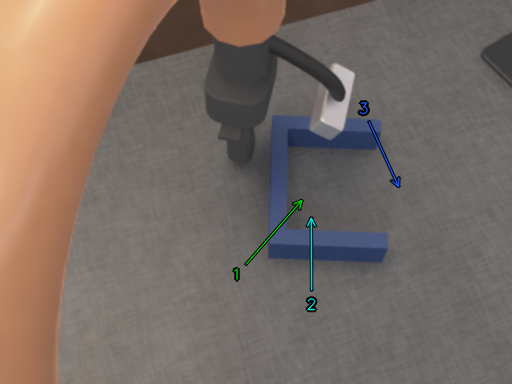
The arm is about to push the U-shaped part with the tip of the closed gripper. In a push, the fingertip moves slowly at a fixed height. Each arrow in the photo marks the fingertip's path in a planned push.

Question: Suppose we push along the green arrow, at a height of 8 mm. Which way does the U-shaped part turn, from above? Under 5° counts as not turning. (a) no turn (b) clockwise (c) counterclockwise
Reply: c
